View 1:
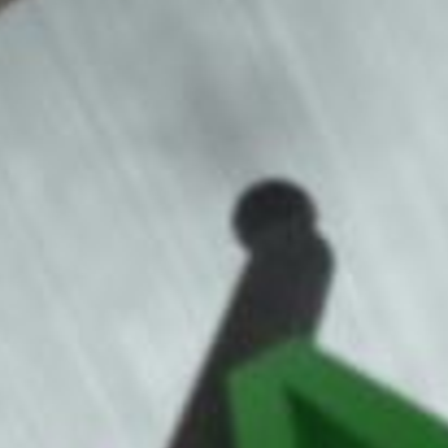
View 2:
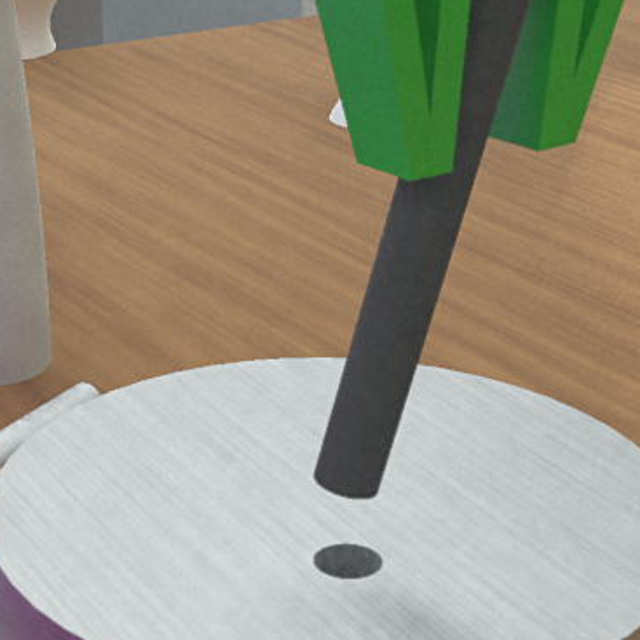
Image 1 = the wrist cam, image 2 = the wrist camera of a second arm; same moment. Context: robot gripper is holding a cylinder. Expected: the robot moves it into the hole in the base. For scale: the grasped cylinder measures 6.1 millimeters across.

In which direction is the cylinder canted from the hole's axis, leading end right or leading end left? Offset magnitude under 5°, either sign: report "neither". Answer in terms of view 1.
Right

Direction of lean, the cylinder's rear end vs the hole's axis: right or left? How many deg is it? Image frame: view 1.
Left, 13°
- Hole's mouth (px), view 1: (274, 220)
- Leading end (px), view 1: (292, 262)
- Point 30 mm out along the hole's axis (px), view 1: (325, 382)
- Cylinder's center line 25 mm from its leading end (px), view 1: (240, 410)
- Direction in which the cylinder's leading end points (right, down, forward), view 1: [0.24, -0.18, 0.96]
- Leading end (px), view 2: (345, 483)
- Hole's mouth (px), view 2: (347, 561)
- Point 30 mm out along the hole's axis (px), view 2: (362, 253)
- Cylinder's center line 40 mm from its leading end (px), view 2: (477, 42)
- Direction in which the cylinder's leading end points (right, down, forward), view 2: [-0.23, 0.84, 0.49]
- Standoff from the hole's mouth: 8.0 mm
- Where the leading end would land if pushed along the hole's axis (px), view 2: (342, 558)
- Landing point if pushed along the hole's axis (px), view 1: (280, 226)

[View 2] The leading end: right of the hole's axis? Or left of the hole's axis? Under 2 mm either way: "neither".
neither

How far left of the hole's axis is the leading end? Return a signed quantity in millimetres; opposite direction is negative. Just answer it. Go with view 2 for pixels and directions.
0.5
